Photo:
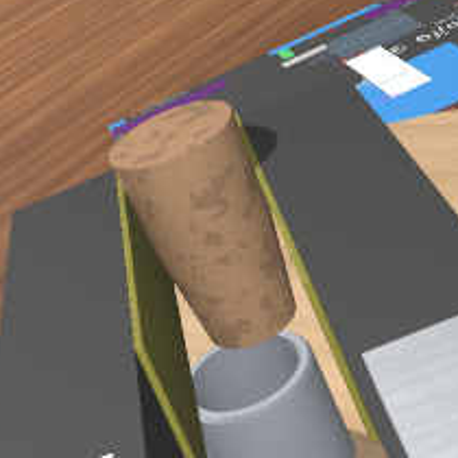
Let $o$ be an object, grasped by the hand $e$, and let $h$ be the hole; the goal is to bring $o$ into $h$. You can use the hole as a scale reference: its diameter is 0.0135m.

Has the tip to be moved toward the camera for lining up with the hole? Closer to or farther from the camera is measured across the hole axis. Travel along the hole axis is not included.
No
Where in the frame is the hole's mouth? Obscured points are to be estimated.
(243, 371)
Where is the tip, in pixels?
(252, 319)
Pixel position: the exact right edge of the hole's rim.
(297, 347)
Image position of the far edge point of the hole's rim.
(231, 342)
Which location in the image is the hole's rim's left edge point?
(189, 395)
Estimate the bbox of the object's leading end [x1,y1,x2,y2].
[210, 291, 296, 348]
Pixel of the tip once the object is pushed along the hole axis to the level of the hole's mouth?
(281, 383)
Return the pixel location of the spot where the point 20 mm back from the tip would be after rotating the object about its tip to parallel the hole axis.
(181, 158)
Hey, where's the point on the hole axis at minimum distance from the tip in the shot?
(215, 309)
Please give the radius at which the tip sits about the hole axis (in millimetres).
6.1 mm
